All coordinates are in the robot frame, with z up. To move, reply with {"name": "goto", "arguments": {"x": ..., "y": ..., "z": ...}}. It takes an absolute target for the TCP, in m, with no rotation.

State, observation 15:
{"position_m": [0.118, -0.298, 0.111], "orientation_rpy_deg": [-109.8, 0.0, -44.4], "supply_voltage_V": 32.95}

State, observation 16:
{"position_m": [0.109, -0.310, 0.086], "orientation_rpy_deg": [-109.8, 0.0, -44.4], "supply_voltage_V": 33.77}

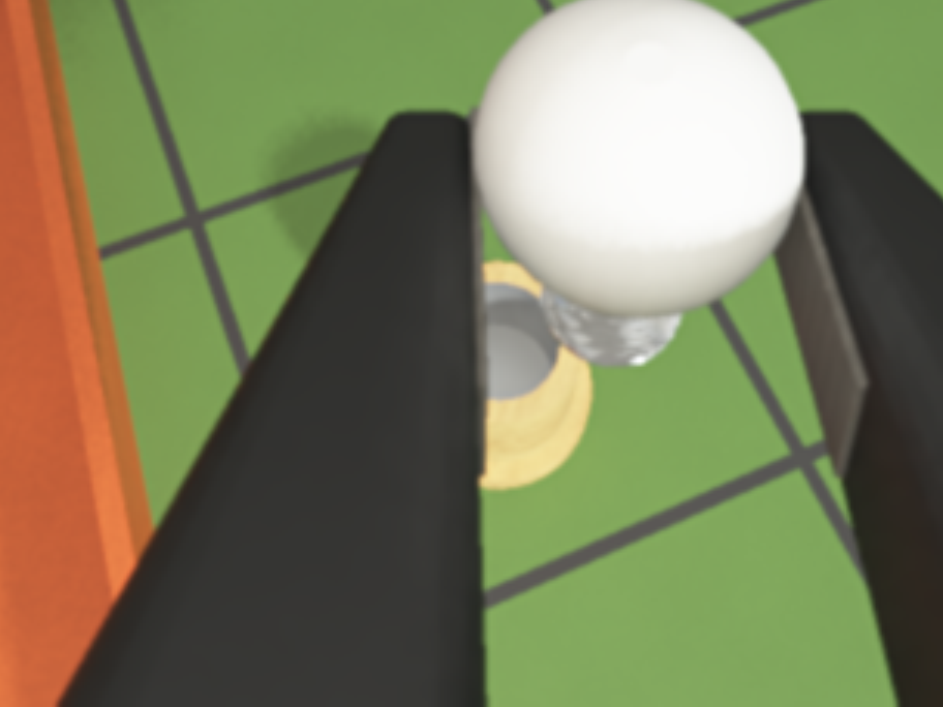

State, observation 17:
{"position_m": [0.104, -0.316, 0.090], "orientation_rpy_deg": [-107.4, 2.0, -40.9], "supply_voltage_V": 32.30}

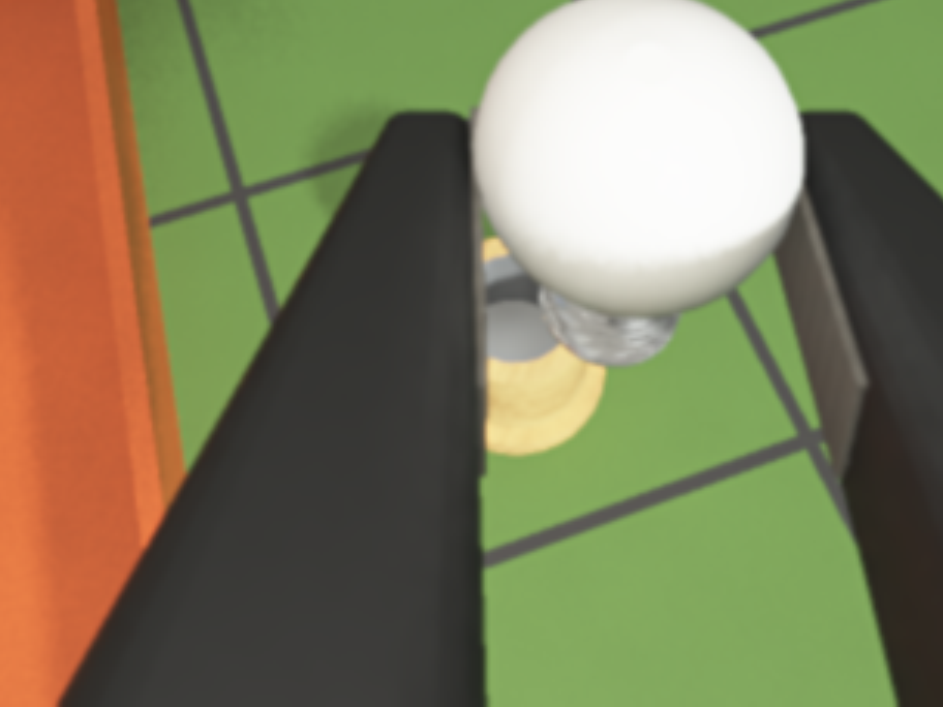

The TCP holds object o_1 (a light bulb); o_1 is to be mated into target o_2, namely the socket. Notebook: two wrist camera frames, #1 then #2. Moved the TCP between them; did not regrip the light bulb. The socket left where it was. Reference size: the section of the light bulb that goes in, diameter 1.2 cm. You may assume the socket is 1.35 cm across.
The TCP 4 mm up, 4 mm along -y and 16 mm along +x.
{"name": "goto", "arguments": {"x": 0.120, "y": -0.320, "z": 0.094}}

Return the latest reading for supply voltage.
32.30 V
